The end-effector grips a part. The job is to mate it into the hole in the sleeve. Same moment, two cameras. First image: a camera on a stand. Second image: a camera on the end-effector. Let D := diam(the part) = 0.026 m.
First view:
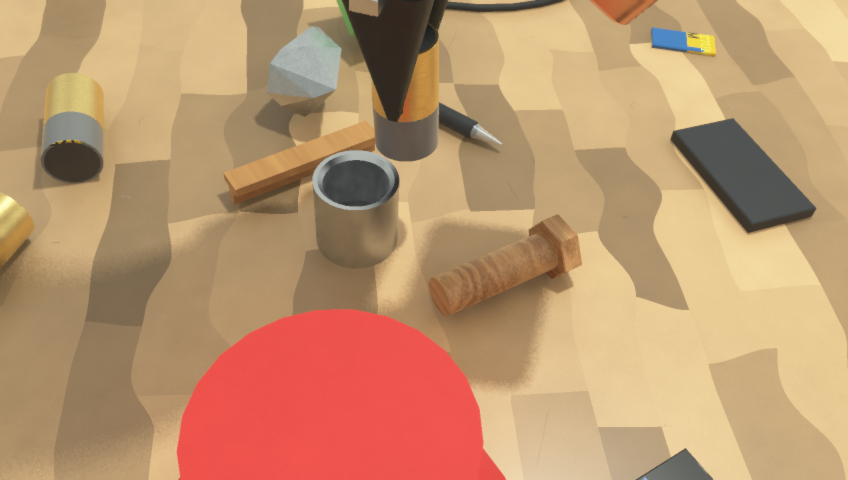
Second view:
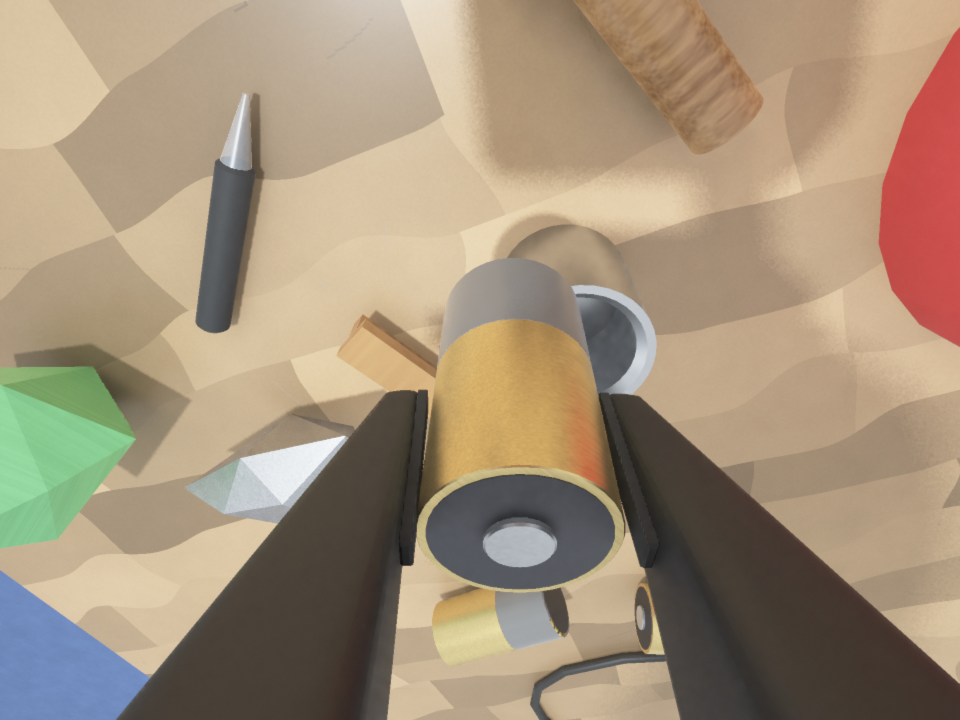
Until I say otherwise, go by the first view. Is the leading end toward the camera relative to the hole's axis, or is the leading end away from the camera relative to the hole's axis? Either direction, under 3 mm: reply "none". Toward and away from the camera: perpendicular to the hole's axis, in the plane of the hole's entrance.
away

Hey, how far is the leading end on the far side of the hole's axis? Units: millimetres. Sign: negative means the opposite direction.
10.2

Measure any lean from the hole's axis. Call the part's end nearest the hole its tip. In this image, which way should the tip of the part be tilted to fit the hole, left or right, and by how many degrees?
Left, 3 degrees

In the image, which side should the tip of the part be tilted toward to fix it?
Left

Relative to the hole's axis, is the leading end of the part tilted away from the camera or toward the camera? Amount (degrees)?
toward, 1°
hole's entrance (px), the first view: (356, 179)
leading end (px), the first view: (406, 141)
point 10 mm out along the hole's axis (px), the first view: (355, 161)
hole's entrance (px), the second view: (576, 355)
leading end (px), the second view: (511, 317)
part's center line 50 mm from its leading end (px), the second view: (519, 538)
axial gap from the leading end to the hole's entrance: 12.3 mm
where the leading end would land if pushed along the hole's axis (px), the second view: (510, 288)
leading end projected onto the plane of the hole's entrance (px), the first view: (405, 163)
